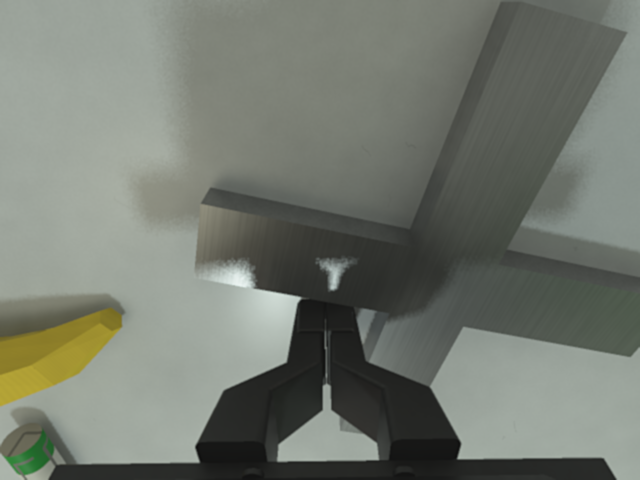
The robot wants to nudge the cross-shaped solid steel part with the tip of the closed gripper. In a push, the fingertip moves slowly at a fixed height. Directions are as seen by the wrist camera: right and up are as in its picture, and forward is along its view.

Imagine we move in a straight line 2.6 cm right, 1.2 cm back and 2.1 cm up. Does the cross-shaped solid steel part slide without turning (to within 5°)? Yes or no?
No

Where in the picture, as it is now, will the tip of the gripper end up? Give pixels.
(404, 271)

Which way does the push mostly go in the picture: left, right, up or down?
right

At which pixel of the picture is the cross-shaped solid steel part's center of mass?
(437, 279)

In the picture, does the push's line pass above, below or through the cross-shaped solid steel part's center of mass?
Above it

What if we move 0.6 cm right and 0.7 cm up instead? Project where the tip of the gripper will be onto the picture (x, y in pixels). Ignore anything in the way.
(341, 307)
